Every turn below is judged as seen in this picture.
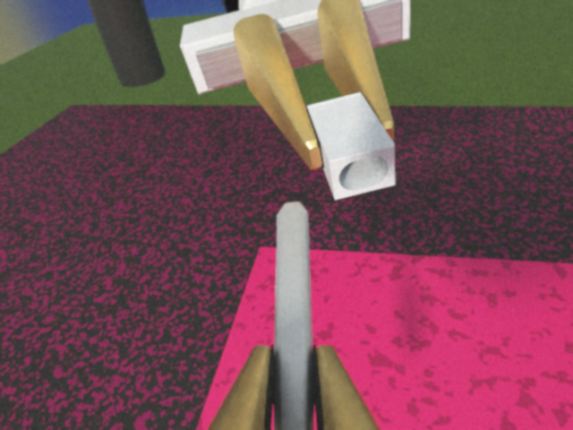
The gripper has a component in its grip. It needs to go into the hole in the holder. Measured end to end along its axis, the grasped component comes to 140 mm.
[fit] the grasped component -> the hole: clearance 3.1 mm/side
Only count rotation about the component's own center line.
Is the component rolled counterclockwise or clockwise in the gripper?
Counterclockwise

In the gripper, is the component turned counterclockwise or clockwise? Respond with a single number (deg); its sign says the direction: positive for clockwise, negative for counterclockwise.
-11

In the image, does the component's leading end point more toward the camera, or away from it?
Away
